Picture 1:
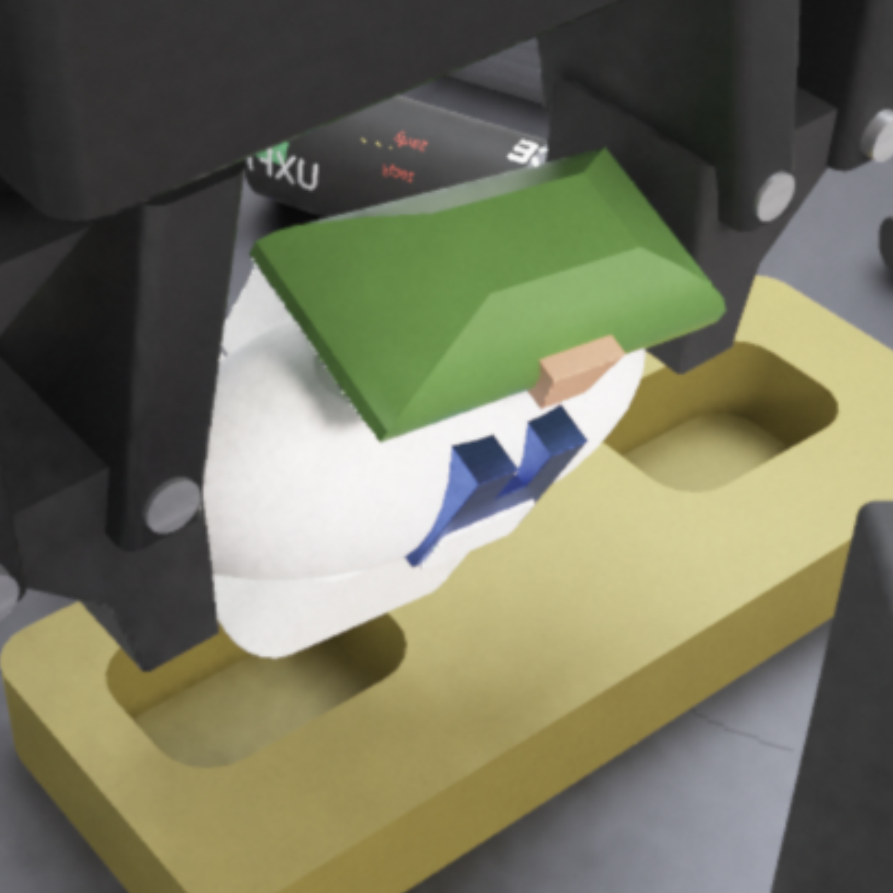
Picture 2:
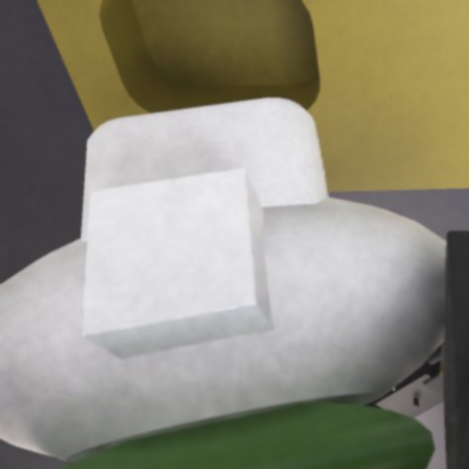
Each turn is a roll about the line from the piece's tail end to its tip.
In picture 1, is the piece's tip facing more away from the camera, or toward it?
Away

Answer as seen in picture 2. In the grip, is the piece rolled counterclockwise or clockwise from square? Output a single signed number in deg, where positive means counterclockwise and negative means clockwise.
-2
